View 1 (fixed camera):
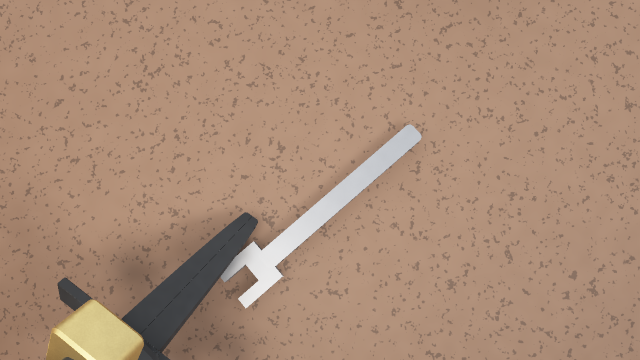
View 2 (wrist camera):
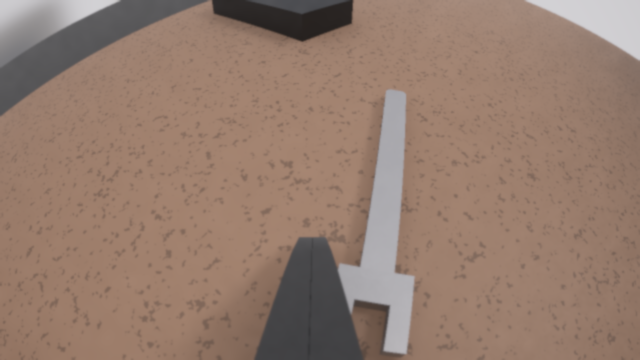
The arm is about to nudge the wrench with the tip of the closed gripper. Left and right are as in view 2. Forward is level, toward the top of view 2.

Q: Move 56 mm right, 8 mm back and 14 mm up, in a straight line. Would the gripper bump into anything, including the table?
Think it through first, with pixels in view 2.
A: Path of the gripper's tip: (312, 243) to (435, 240)
Height above the table: 5 mm to 19 mm
After 6 mm, a finger hits the wrench at (339, 263).
Answer: Yes.

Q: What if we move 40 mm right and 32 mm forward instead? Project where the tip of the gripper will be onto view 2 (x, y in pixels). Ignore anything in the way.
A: (385, 191)

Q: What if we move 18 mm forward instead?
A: (312, 213)
